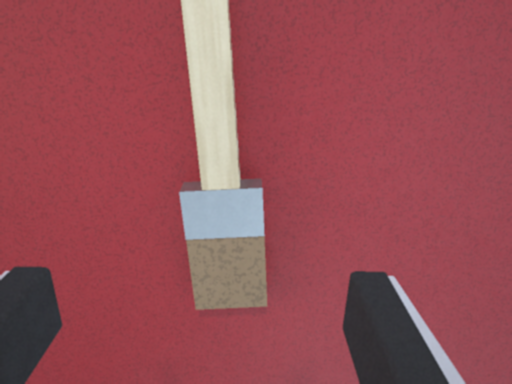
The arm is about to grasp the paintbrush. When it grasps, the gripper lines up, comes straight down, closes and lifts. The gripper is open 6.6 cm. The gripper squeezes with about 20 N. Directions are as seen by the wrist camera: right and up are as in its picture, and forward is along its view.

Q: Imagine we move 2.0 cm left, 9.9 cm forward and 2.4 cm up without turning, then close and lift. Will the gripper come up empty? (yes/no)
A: yes

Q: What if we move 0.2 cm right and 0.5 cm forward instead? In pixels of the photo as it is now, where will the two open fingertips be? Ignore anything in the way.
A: [78, 291] and [348, 294]

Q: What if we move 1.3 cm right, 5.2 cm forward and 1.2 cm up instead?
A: [169, 224] and [347, 227]
